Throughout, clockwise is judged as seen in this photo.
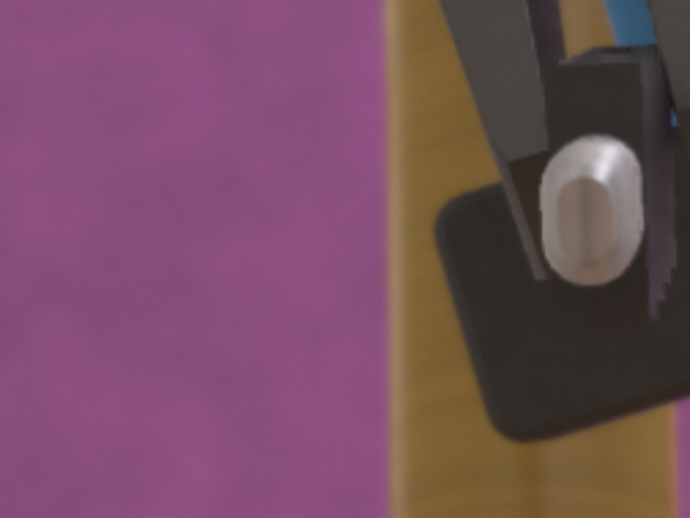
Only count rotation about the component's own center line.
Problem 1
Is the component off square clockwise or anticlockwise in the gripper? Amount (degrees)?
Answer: 15.0 degrees clockwise
